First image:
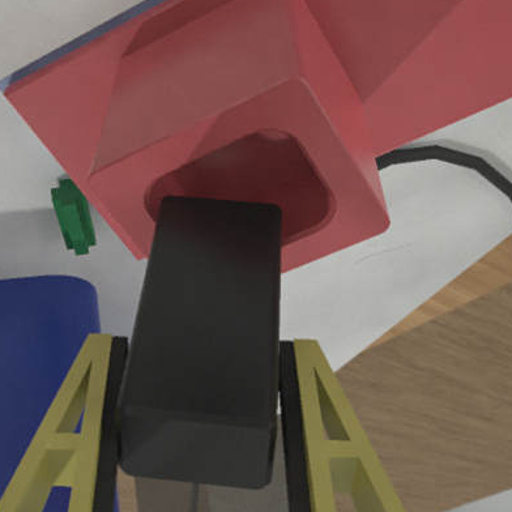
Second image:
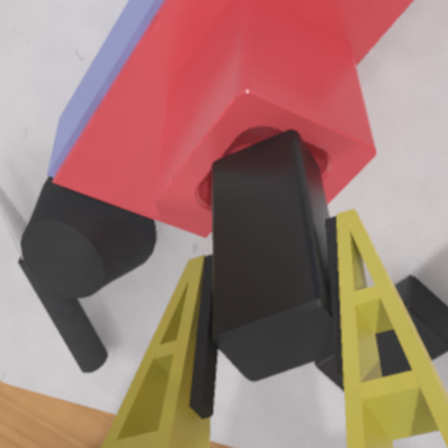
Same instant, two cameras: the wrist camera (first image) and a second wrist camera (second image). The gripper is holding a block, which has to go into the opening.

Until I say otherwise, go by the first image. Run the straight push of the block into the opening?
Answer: No. Swing the block's rear end 3.4° right and 2.1° towards the camera, pivoting on its leading end. Twist it 32.2° counterclockwise, as seen from its rear end. Move the block 3.4 mm right and 5.0 mm towards the camera. Then guide it straight in.
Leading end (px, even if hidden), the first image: (220, 229)
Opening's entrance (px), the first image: (239, 204)
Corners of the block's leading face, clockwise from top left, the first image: (165, 195), (278, 204), (272, 261), (165, 252)
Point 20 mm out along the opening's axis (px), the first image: (239, 282)
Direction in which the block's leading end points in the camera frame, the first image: [0.11, -0.55, 0.83]
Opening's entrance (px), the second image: (262, 180)
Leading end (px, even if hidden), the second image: (265, 165)
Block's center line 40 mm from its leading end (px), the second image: (282, 317)
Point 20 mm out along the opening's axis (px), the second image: (265, 251)
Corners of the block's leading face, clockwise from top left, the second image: (213, 161), (292, 128), (317, 168), (240, 199)
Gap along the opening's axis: 1.0 mm
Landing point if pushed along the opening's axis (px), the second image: (265, 162)
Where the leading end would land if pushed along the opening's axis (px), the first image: (220, 225)

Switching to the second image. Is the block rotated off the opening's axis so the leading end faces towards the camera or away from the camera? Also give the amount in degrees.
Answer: Away, 3.3°
